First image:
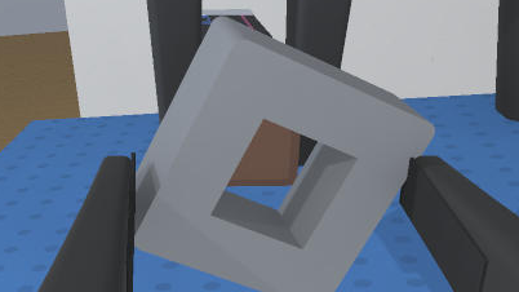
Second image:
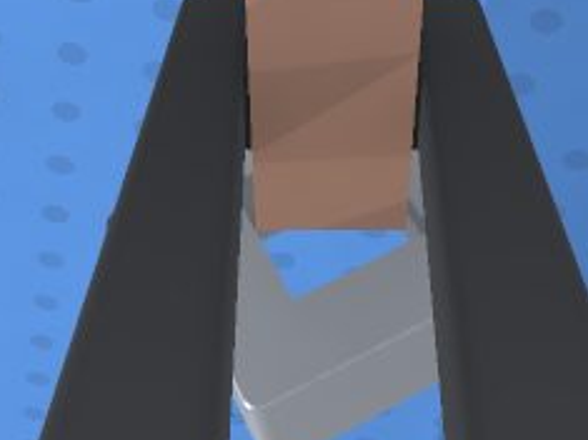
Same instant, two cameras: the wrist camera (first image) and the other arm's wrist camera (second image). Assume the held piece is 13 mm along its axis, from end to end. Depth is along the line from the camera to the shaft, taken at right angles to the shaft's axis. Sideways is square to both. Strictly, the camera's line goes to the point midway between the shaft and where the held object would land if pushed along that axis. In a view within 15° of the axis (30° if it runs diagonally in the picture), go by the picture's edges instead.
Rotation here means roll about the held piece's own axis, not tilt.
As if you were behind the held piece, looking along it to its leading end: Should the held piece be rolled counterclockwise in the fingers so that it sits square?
yes

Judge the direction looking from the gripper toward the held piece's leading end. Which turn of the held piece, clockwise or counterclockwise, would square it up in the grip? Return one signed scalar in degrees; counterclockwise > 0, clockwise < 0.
26

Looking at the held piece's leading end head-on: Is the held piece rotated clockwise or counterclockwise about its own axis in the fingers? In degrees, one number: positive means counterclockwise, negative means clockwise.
26
